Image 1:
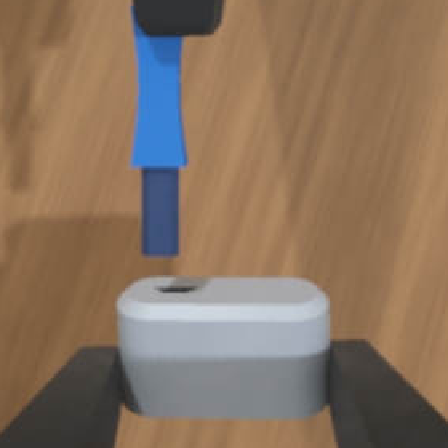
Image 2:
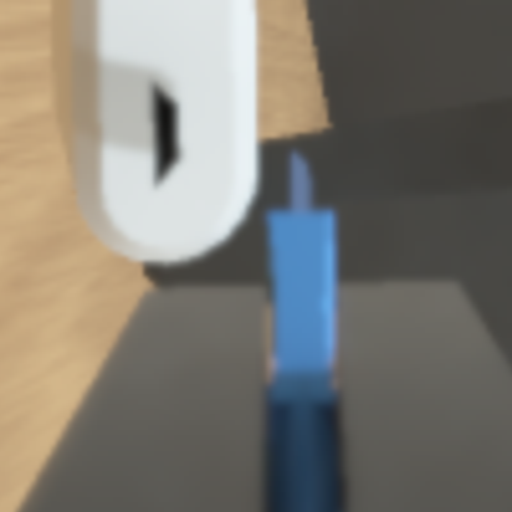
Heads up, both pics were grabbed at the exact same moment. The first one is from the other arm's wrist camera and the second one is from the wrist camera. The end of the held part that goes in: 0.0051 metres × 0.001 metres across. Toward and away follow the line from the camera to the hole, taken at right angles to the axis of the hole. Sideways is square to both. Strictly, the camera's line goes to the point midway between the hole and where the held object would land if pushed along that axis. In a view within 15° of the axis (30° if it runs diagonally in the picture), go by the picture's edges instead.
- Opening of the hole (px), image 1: [175, 289]
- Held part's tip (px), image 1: [159, 256]
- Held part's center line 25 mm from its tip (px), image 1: [159, 68]
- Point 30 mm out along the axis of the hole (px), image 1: [168, 84]
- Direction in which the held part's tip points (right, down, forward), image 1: [0.01, 1.00, -0.03]
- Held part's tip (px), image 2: [300, 192]
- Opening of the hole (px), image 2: [166, 134]
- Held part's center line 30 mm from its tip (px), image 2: [303, 444]
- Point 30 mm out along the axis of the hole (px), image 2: [245, 357]
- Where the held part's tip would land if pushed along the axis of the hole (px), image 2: [275, 139]
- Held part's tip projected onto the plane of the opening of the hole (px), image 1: [162, 313]

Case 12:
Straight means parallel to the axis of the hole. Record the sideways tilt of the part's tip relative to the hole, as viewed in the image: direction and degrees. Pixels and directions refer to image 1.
Left, 2°

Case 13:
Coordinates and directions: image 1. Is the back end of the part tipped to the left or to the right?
right

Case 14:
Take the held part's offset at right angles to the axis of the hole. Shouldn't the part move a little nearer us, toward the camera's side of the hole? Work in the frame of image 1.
No

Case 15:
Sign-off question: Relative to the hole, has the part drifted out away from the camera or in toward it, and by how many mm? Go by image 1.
In toward the camera, 6 mm

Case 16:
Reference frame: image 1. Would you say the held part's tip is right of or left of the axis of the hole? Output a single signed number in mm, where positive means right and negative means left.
-2

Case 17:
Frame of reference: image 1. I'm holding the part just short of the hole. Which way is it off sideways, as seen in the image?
Left.

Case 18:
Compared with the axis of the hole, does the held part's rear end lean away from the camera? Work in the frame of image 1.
Yes

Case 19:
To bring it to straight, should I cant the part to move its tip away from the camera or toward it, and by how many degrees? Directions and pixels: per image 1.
Tip away from the camera, 10°

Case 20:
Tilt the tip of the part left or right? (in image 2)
Left

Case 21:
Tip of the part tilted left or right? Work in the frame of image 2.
Right

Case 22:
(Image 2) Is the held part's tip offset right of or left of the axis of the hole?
Right

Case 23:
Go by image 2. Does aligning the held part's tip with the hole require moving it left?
Yes

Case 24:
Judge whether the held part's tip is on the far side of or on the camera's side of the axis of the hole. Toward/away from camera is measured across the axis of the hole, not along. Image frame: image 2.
Far side
